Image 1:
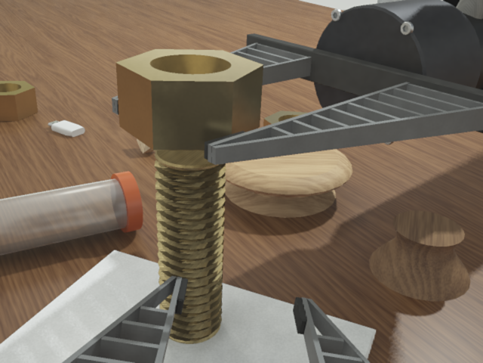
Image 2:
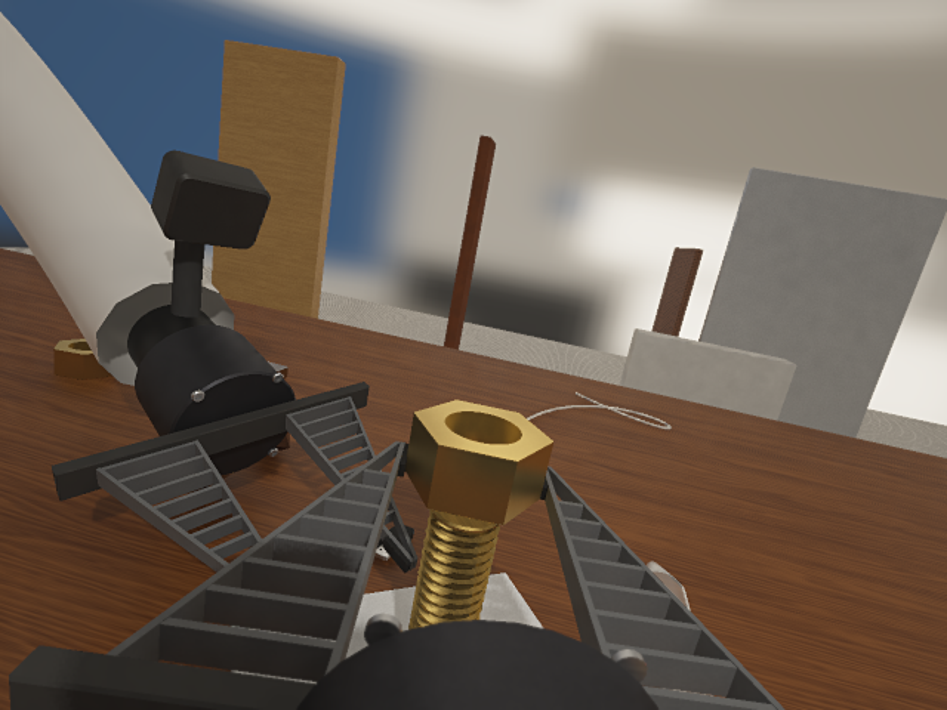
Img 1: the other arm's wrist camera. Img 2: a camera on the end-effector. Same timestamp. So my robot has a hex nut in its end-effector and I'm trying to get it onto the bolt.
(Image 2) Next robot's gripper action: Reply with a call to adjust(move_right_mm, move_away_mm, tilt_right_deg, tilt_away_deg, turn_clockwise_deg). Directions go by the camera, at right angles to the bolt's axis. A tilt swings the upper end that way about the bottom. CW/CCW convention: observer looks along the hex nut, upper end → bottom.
adjust(0.0, 0.1, 0, 0, 0)
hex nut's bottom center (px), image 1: [190, 127]
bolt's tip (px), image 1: [190, 151]
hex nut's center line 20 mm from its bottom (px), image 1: [190, 65]
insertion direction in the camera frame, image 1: [-0.04, 0.90, 0.44]
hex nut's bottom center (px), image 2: [471, 485]
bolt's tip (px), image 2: [467, 507]
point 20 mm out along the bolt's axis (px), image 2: [478, 452]
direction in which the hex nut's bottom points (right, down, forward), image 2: [-0.18, 0.95, 0.25]
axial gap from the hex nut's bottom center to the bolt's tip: 0.8 cm
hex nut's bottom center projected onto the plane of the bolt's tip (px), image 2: [467, 507]
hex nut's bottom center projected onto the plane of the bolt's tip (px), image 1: [190, 151]
